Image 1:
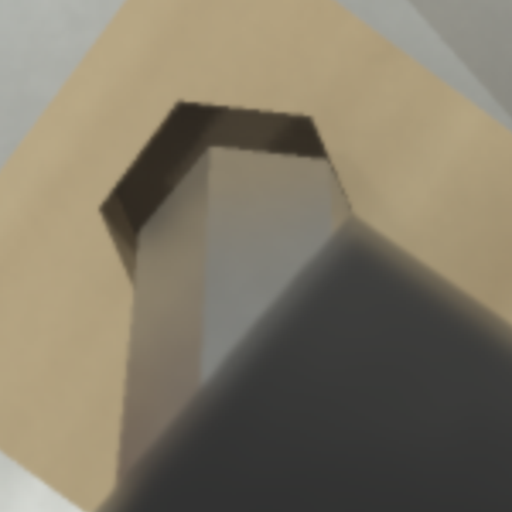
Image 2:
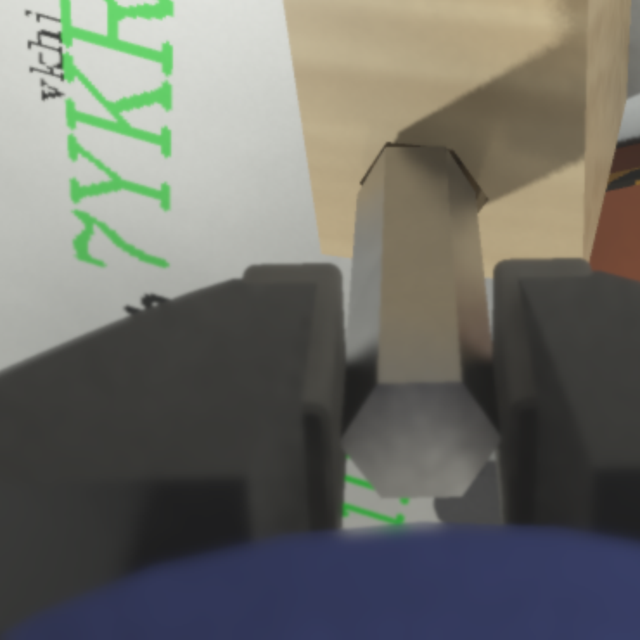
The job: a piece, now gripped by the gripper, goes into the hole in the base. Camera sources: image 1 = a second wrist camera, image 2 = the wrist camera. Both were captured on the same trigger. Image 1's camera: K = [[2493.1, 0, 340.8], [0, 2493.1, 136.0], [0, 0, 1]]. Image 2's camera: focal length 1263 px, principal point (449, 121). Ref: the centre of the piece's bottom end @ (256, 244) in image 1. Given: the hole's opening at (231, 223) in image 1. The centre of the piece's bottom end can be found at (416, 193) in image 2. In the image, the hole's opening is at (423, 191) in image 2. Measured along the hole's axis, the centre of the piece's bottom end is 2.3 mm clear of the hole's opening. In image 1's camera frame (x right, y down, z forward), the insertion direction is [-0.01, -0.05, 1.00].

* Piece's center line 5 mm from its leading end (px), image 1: (256, 288)
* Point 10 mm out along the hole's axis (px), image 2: (397, 254)
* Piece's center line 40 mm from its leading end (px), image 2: (420, 435)
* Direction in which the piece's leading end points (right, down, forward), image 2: [-0.03, -0.41, 0.91]
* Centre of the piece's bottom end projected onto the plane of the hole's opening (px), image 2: (421, 179)
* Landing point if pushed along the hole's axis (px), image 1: (256, 240)
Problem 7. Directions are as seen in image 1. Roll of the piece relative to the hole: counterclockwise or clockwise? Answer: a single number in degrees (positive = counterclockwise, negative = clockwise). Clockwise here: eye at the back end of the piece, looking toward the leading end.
-1
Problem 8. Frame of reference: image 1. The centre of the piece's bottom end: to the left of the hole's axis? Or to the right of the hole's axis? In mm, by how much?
Right, 1.4 mm
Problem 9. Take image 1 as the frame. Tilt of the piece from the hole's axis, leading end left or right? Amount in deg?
Left, 1°
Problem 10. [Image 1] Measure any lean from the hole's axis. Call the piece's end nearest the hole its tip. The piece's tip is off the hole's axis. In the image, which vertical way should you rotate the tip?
Down
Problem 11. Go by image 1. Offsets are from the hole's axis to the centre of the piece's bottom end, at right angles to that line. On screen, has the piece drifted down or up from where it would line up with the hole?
Down
